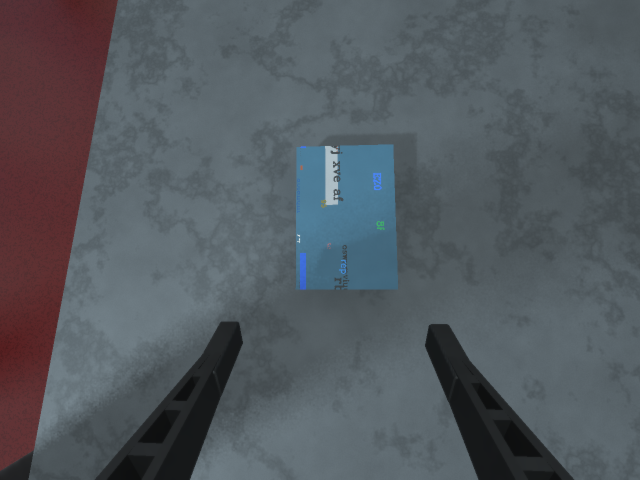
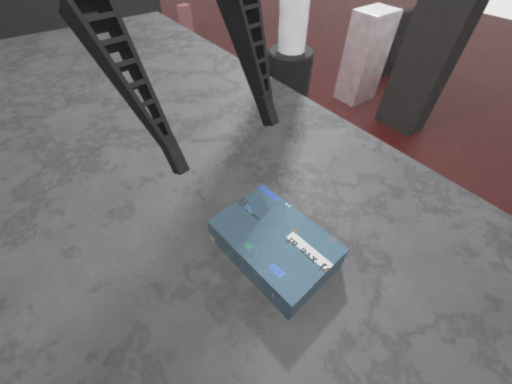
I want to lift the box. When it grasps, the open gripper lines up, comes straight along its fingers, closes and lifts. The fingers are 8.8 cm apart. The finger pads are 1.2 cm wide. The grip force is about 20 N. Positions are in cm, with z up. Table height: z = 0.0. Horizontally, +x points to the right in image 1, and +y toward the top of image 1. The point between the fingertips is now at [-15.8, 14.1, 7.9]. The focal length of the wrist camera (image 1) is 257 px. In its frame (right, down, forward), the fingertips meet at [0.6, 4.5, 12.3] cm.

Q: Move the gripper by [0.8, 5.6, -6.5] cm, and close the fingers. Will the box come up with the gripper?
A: Yes.
